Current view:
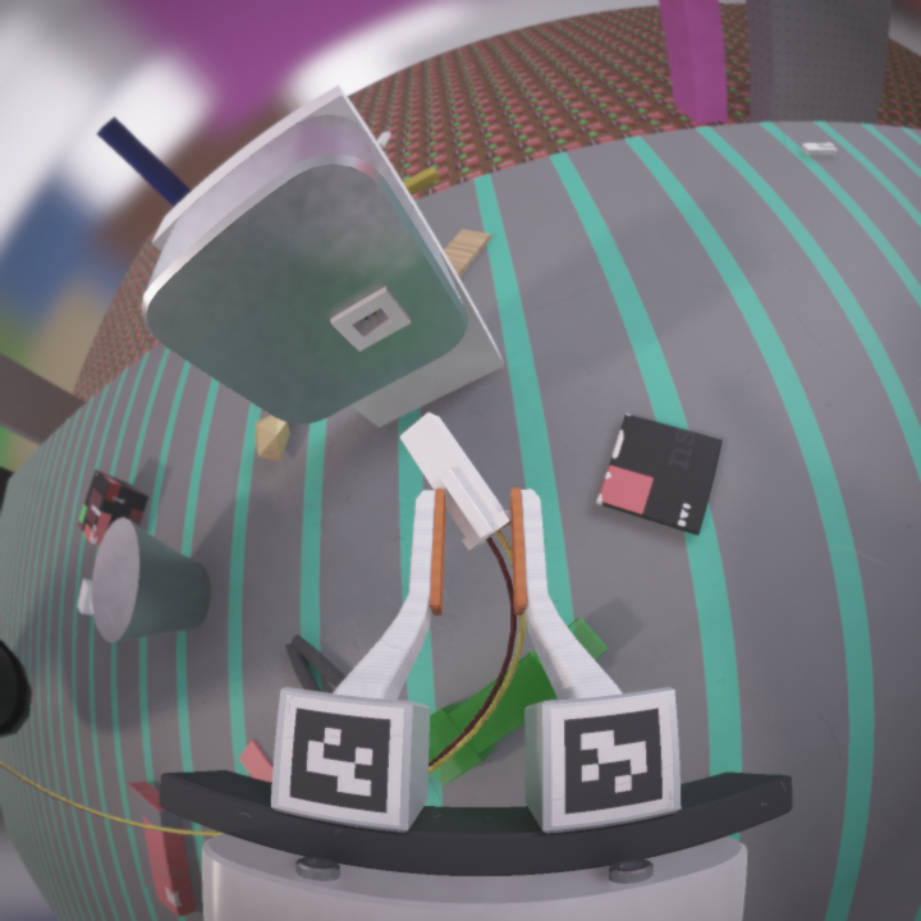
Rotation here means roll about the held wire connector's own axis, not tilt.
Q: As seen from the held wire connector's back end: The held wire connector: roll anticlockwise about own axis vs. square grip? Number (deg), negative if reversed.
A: +22
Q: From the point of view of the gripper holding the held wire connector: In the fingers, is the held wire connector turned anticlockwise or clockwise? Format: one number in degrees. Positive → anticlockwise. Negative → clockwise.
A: +22
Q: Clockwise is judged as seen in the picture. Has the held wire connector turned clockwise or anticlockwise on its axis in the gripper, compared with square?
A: Anticlockwise
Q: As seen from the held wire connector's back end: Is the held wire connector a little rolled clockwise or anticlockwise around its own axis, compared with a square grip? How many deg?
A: Anticlockwise, 22 degrees
